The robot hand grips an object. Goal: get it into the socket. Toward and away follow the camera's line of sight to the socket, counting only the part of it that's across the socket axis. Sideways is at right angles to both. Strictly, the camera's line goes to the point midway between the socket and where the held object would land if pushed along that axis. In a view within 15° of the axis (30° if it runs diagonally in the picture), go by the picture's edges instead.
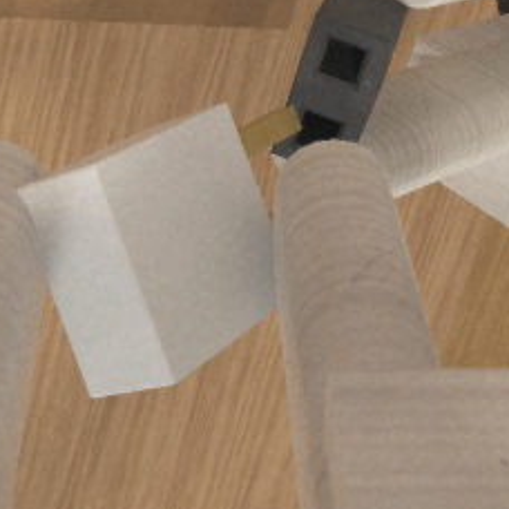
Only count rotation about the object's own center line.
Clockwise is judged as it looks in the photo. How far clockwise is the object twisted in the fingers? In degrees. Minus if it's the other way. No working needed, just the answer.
-26
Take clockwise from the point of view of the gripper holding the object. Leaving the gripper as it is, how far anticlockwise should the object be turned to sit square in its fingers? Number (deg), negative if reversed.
-26
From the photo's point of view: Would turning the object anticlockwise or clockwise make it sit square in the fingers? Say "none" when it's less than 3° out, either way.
clockwise
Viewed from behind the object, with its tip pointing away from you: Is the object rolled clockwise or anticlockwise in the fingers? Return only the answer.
anticlockwise
